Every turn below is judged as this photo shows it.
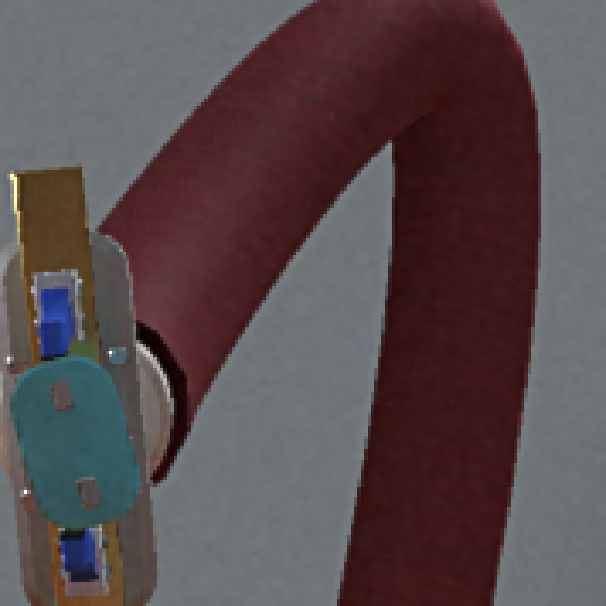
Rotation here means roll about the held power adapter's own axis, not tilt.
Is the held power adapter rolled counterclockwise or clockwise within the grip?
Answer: counterclockwise
